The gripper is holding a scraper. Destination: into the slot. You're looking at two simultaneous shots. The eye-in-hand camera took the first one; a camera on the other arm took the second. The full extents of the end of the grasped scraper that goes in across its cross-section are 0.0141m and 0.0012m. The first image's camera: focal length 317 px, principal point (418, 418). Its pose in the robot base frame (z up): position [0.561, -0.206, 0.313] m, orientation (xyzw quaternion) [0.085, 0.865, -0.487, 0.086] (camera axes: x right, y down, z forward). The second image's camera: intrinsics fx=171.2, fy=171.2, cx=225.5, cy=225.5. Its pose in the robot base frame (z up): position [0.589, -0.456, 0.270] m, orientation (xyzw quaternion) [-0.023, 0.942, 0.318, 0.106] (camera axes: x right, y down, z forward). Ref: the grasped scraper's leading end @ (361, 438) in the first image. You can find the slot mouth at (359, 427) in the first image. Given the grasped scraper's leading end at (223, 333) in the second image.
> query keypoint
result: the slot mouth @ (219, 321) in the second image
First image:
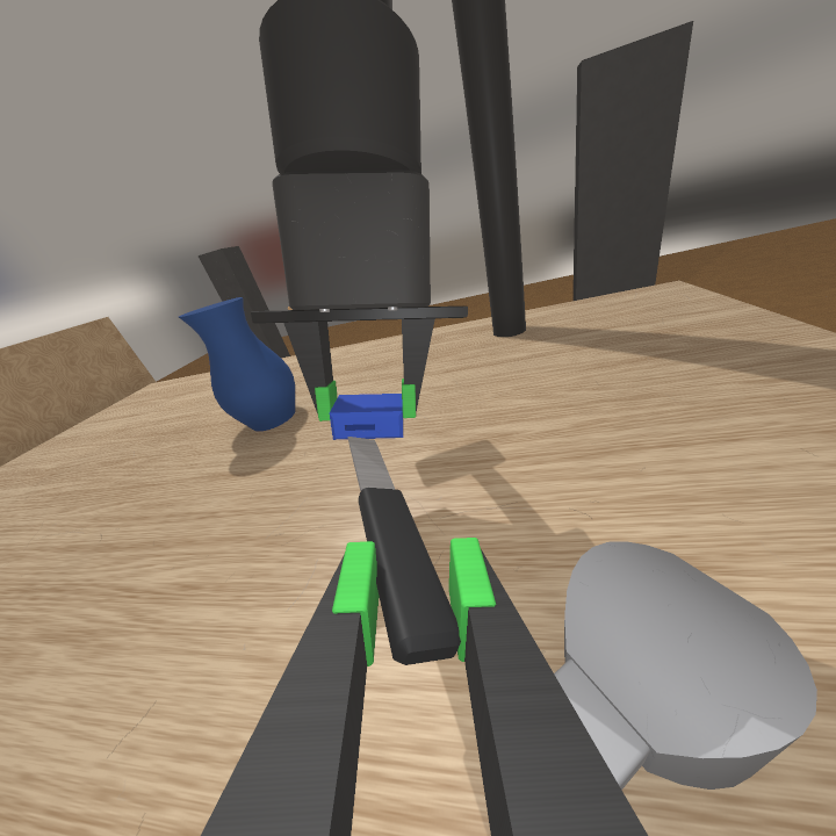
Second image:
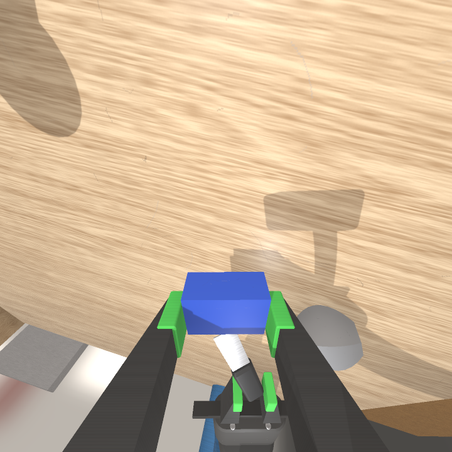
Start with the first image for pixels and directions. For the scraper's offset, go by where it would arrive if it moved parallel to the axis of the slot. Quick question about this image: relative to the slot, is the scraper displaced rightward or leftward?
It's displaced rightward.

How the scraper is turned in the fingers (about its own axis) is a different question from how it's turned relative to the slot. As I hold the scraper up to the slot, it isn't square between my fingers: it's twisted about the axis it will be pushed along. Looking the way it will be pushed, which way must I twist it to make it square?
Counterclockwise

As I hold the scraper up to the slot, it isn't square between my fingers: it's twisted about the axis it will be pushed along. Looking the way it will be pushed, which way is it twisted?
Clockwise

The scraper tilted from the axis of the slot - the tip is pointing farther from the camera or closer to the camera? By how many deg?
5° farther

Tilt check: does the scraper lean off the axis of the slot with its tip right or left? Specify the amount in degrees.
15° left

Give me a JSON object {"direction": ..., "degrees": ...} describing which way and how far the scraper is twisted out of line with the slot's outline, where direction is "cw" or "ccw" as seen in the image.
{"direction": "cw", "degrees": 18}

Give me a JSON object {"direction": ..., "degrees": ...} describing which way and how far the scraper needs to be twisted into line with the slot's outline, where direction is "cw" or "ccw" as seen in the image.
{"direction": "ccw", "degrees": 18}
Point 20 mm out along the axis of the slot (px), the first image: (354, 445)
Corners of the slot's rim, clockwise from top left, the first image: (344, 424), (374, 424), (375, 429), (345, 430)
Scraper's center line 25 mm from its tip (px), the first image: (369, 463)
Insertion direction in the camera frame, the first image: [-0.04, -0.41, 0.91]
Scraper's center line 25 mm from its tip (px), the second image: (233, 352)
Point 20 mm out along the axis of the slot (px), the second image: (220, 339)
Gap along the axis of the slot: 12.9 mm
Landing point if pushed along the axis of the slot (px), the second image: (223, 320)
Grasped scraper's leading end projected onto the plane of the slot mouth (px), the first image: (364, 427)
